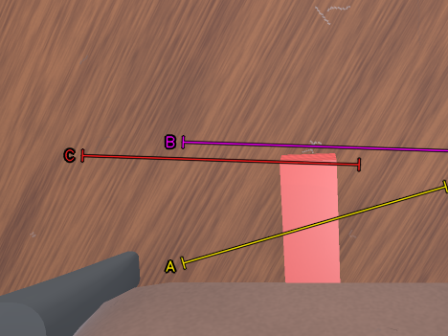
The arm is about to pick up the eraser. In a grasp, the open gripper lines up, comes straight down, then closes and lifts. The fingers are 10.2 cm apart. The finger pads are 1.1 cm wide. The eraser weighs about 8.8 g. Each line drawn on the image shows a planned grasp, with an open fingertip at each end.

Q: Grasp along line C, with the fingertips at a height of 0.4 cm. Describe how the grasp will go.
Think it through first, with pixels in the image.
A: Open fingertips: [82, 155] and [359, 164]
Way in: clear.
The fingers overlap it by 0.7 cm from their tips.
They only catch its edge, so the first finger pushes it aside.
Answer: A finger catches its edge, and pushes it aside.
